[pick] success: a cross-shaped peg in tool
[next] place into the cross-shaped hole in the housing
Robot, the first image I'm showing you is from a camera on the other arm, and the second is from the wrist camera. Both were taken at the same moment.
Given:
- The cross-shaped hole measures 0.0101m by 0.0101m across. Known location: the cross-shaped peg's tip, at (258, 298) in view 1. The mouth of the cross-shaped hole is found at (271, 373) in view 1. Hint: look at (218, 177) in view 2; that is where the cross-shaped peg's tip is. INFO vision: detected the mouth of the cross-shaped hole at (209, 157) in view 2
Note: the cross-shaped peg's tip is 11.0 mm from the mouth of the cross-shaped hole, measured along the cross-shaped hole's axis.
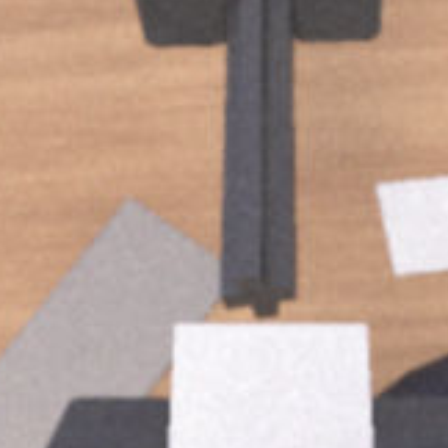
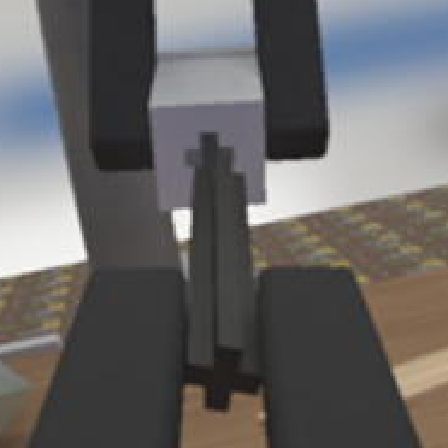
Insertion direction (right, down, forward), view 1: [0.00, 0.87, -0.48]

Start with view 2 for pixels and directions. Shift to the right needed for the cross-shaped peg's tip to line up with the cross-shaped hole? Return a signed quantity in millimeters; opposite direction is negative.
-1.6

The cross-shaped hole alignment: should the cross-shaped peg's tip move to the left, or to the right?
Left
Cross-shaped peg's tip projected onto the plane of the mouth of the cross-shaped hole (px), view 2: (217, 156)

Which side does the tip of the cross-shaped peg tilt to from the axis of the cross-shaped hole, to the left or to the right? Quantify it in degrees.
0.0°
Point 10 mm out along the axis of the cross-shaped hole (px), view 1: (271, 304)

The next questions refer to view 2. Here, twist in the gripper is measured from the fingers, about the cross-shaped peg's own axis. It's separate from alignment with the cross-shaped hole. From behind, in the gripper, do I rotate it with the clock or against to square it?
against

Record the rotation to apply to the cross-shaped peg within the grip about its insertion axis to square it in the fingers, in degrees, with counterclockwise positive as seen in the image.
+12.3°

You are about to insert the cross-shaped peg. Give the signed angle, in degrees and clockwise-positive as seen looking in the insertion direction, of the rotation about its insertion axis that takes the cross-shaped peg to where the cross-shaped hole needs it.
-15.1°
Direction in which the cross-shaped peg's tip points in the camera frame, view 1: [0.00, 0.87, -0.48]
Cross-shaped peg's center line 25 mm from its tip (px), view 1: (259, 147)
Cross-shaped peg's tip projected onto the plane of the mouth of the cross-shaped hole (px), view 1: (258, 373)
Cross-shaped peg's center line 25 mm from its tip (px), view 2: (219, 234)

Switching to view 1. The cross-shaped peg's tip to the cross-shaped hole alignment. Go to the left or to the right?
Right

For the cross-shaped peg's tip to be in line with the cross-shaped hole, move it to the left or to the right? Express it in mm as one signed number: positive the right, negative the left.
+1.6
